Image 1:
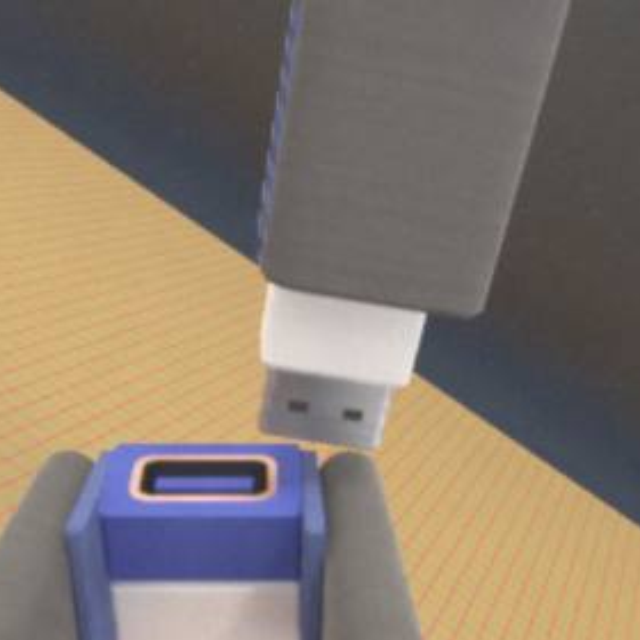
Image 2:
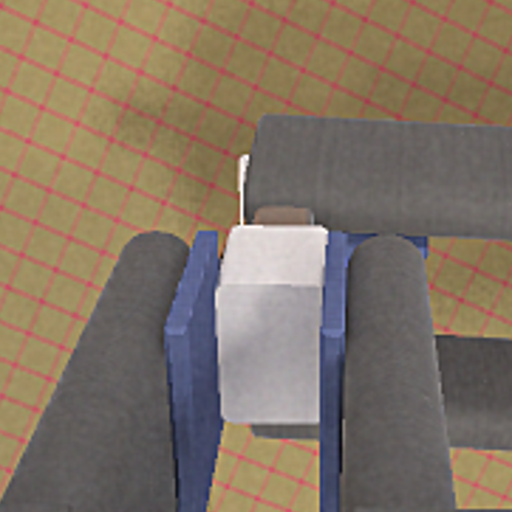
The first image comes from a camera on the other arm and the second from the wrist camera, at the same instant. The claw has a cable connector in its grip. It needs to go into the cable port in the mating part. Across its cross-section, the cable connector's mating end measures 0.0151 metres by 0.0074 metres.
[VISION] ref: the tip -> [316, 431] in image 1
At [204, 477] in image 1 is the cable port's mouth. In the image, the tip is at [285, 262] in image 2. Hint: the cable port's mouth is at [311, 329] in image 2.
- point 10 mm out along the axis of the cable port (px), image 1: [200, 406]
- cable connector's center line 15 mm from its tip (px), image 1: [341, 314]
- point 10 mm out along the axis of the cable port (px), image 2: [318, 373]
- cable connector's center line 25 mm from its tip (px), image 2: [271, 351]
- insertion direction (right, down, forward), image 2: [-0.14, -0.62, 0.77]
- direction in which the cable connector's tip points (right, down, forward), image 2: [-0.01, -0.48, 0.88]
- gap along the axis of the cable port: 4.3 mm
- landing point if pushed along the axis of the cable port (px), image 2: [282, 244]
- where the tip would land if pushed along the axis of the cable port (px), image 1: [315, 460]
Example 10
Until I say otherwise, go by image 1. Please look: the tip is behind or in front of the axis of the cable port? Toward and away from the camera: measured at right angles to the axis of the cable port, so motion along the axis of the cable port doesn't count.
behind
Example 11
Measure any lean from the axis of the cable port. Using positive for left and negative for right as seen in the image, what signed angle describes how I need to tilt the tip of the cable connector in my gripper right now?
-10°
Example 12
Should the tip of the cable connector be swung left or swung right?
It should be swung right.
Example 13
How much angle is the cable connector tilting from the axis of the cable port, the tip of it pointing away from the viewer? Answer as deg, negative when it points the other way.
-8
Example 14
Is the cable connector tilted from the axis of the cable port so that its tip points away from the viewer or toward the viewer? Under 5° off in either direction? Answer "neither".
toward
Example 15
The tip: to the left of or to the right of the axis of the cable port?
right
